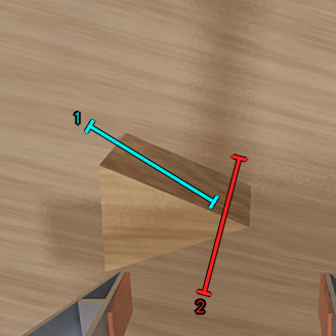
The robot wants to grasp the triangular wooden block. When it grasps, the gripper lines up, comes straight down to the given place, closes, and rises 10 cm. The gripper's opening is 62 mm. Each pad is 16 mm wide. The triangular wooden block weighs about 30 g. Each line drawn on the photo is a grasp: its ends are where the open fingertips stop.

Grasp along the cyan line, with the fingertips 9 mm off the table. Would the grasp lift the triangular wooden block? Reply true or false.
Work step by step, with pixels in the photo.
Open fingertips: [89, 126] and [213, 201]
Way in: a finger hits the triangular wooden block at [207, 239].
Answer: false
